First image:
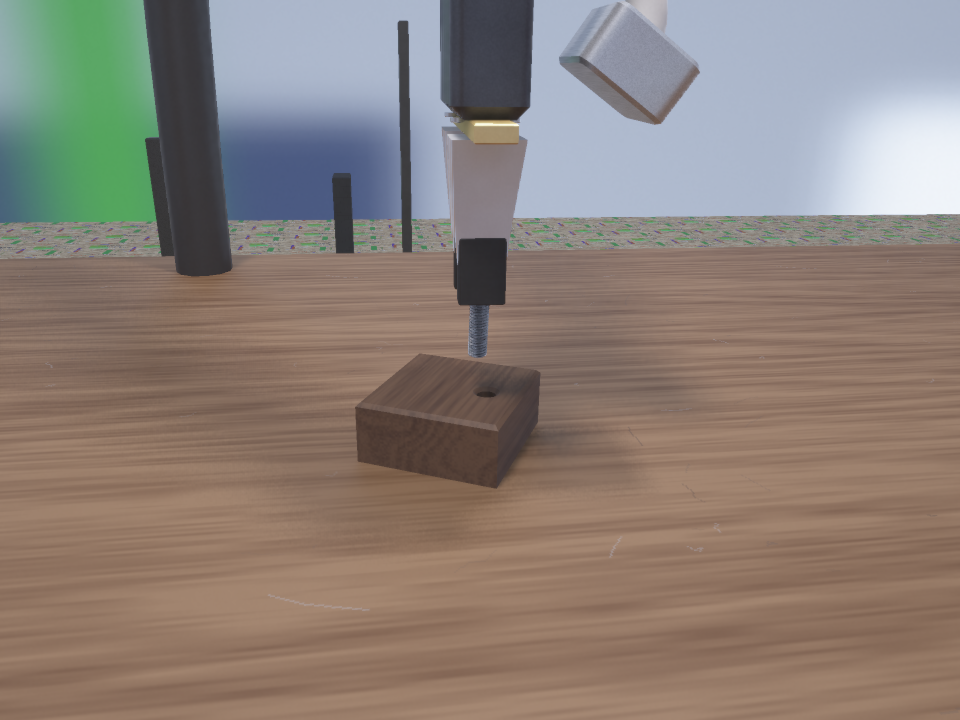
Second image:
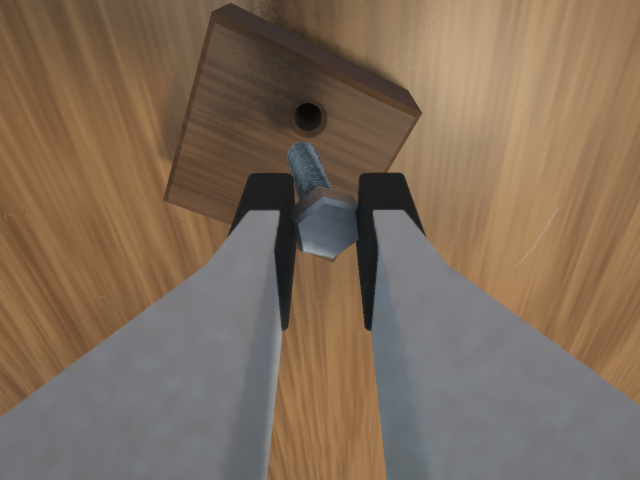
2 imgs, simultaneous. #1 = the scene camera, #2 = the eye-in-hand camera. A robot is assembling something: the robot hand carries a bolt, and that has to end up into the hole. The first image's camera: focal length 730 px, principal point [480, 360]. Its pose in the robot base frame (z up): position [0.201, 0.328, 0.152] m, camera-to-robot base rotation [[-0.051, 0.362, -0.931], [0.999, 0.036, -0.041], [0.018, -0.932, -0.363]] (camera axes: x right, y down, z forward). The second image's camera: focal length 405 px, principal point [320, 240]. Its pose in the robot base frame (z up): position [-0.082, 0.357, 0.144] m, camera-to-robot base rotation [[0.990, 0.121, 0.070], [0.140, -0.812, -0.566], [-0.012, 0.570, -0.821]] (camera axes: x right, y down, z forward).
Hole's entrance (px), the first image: [486, 391]
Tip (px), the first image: [477, 353]
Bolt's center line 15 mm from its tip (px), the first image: [478, 321]
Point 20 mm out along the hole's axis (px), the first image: [487, 347]
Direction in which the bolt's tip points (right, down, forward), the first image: [-0.04, 0.85, 0.53]
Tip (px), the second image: [301, 155]
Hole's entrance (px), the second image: [307, 118]
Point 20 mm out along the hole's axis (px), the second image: [304, 144]
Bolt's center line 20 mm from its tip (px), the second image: [314, 189]
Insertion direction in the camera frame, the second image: [0.01, -0.57, 0.82]
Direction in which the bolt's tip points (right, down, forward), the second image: [-0.17, -0.56, 0.81]
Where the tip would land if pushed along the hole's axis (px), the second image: [304, 132]
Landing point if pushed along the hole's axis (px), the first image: [476, 391]

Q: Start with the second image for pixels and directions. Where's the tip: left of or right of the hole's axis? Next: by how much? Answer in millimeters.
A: 0.5 mm left

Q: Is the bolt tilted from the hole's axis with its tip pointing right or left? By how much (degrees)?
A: 11° left

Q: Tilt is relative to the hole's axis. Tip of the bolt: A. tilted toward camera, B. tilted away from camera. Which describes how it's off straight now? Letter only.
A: B

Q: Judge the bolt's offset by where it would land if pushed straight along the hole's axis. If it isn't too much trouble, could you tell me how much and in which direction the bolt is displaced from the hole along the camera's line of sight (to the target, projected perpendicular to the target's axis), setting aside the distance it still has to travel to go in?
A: 4.2 mm away from the camera

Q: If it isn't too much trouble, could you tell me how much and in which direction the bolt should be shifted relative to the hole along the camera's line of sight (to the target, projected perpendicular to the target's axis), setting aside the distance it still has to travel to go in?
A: 4.2 mm toward the camera

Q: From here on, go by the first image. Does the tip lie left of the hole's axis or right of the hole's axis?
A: Left

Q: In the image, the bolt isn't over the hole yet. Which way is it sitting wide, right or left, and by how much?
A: Left, 4.2 mm
